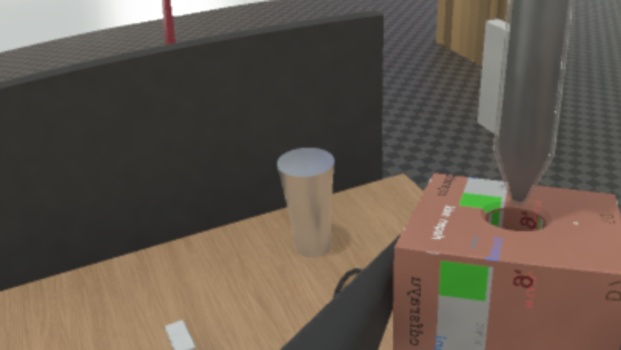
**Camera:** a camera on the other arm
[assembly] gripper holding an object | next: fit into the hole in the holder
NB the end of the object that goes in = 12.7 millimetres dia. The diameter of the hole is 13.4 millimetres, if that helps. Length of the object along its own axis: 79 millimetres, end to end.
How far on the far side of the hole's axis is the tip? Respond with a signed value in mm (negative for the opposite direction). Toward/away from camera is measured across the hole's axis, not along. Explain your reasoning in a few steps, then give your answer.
Tip at (517, 202), hole at (516, 215)
Gap along the axis ≈ 3.0 mm
Pushed straight in, it lands at (516, 215)
Its miss has a component of 0.0 px nearer to the camera
Scale that way ≈ 1.88 px/mm
Offset = 0.0 / 1.88 = 0.0 mm
Answer: 0.0
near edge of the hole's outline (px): (514, 228)
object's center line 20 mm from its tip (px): (528, 111)
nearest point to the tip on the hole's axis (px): (517, 202)
